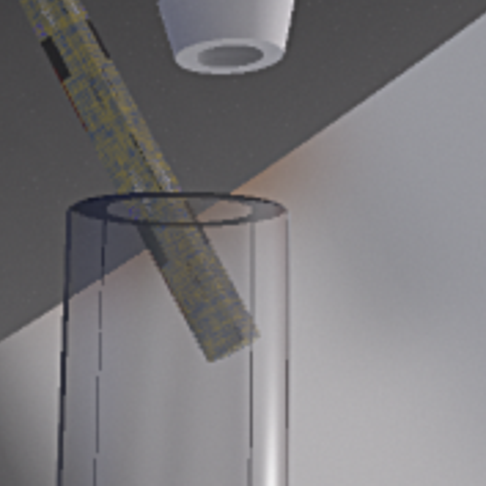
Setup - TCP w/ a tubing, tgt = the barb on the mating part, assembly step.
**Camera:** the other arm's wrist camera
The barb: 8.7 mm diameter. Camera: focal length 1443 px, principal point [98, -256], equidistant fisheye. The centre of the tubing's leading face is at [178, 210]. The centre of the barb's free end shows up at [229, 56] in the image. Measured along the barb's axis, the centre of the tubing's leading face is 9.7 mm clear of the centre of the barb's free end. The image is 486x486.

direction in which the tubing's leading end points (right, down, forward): [0.03, -0.88, 0.47]
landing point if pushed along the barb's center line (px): [173, 60]
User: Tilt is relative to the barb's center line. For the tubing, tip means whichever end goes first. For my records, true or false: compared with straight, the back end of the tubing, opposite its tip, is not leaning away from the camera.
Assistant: False
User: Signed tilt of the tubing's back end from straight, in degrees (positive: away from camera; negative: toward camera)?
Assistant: +3°
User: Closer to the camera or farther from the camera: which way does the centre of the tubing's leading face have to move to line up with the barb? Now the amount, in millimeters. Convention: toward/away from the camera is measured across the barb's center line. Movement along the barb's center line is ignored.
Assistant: closer, 0.3 mm
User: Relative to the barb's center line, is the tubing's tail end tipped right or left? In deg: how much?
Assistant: left, 3 degrees
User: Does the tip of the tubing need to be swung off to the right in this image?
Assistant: No.
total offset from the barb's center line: 3.5 mm
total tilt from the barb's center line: 4 degrees
